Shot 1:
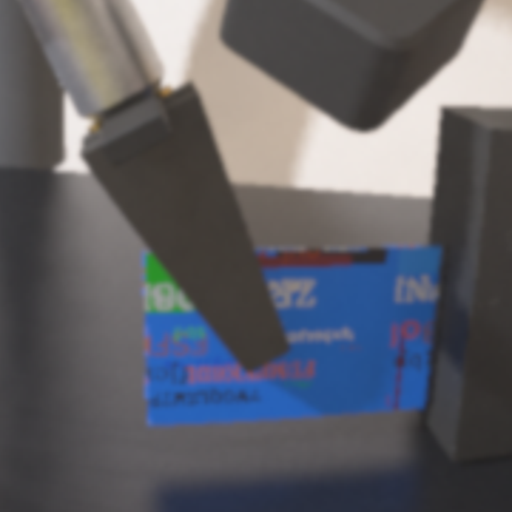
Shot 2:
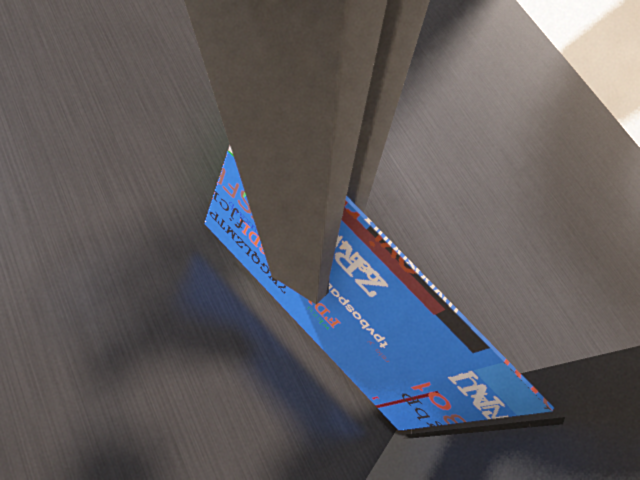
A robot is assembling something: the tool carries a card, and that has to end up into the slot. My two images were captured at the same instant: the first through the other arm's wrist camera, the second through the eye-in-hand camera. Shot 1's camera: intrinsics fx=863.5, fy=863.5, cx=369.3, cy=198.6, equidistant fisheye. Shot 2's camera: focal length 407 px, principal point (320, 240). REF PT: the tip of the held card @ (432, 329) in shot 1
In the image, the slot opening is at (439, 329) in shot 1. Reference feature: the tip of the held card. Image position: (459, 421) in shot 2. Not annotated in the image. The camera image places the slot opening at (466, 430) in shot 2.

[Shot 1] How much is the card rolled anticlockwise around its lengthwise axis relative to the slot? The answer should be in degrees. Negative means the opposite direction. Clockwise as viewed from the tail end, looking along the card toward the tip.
0

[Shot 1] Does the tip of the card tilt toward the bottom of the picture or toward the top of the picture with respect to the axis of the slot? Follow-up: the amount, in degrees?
0°

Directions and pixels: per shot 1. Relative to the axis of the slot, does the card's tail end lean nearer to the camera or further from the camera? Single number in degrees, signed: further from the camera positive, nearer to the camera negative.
0

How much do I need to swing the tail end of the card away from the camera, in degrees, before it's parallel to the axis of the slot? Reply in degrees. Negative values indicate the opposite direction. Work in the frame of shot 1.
0
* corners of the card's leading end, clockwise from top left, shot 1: (439, 249), (440, 250), (424, 403), (423, 402)
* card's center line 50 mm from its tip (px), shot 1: (270, 338)
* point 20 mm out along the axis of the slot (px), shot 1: (377, 333)
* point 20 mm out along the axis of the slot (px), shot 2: (407, 369)
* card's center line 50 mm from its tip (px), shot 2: (318, 273)
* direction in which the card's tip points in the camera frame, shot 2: [0.69, 0.72, -0.07]
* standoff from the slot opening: 2.3 mm
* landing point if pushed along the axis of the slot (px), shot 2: (466, 429)
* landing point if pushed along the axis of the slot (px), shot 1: (439, 329)
